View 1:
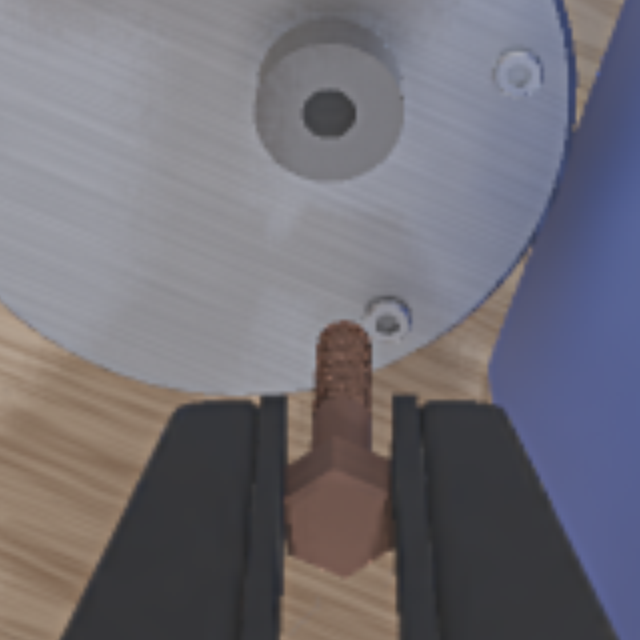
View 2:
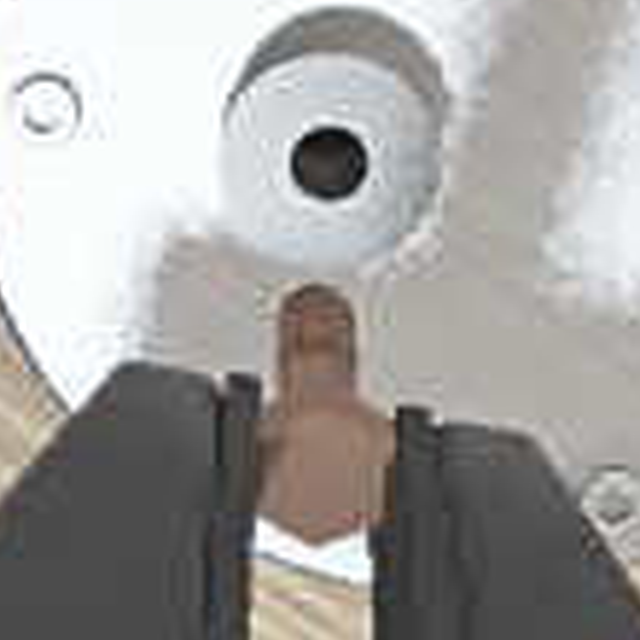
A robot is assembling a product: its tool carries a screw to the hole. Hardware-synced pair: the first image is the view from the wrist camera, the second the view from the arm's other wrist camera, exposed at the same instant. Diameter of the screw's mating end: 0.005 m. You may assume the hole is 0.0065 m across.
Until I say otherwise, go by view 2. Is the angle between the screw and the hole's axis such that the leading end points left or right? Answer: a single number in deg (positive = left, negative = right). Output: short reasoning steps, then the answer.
Leading end at (315, 317)
20 mm back along its center line: (320, 456)
If it were straight, that would be at (317, 438)
The difference has a component of 2.8 px right
At about 17.77 px/mm, that's 2.8 / 17.77 = 0.2 mm
Its tail end leans asin(0.2 / 20) = 1° that way, so its leading end points left
Final answer: 1
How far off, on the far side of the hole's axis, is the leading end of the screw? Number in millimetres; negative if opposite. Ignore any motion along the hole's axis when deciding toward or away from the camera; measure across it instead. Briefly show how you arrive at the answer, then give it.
View 2: leading end at (315, 317), hole at (328, 163)
View 1: leading end at (344, 344), hole at (329, 113)
Let g be the gap along the axis, d the offset away from view 2's camera, and s the offset to the right in view 2
s ≈ -1.2 mm
In view 2 it looks 9.8 mm out along the axis: 0.28 g + 0.96 d + 0.01 s = 9.8
In view 1 it looks 20.0 mm out along the axis: 0.43 g - 0.87 d + 0.22 s = 20.0
Solving: g = 42.6 mm, d = -2.2 mm
Final answer: -2.2
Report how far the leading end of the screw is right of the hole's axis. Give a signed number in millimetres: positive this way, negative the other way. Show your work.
Leading end at (315, 317), hole at (328, 163)
Gap along the axis ≈ 42.2 mm
Pushed straight in, it lands at (313, 137)
Its miss has a component of 15.2 px left
Scale that way ≈ 12.51 px/mm
Offset = 15.2 / 12.51 = 1.2 mm
Final answer: -1.2
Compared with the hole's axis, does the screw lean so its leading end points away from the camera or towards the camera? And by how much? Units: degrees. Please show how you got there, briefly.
Leading end at (315, 317)
20 mm back along its center line: (320, 456)
If it were straight, that would be at (317, 438)
The difference has a component of 18.1 px away from the camera
At about 16.44 px/mm, that's 18.1 / 16.44 = 1.1 mm
Its tail end leans asin(1.1 / 20) = 3° that way, so its leading end points towards the camera
Final answer: Towards, 3°
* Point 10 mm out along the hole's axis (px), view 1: (328, 153)
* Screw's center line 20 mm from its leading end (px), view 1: (340, 496)
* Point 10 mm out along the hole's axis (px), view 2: (330, 200)
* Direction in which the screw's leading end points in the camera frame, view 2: [-0.03, -0.36, 0.93]
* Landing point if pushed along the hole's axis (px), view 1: (343, 128)
